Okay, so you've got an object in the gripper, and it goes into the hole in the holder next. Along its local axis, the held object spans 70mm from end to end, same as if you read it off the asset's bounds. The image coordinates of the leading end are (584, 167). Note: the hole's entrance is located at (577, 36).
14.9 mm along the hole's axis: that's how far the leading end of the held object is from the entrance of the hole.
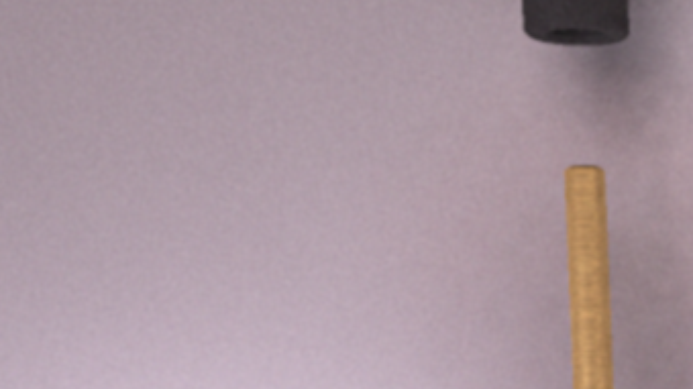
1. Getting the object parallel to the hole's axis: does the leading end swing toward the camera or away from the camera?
Toward

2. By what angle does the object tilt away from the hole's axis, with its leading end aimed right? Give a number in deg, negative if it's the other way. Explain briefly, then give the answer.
Leading end at (584, 167)
20 mm back along its center line: (591, 337)
If it were straight, that would be at (591, 337)
The difference has a component of 0.1 px left
At about 8.43 px/mm, that's 0.1 / 8.43 = 0.0 mm
Its back end leans asin(0.0 / 20) = 0° that way
Answer: 0

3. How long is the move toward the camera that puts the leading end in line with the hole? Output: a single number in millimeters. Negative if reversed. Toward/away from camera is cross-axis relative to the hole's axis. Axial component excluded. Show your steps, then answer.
Leading end at (584, 167), hole at (577, 36)
Gap along the axis ≈ 14.9 mm
Pushed straight in, it lands at (579, 34)
Its miss has a component of 1.1 px toward the camera
Scale that way ≈ 1.87 px/mm
Offset = 1.1 / 1.87 = 0.6 mm
Answer: -0.6
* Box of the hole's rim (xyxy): [549, 29, 604, 41]
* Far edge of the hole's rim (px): (577, 41)
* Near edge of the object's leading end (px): (584, 164)
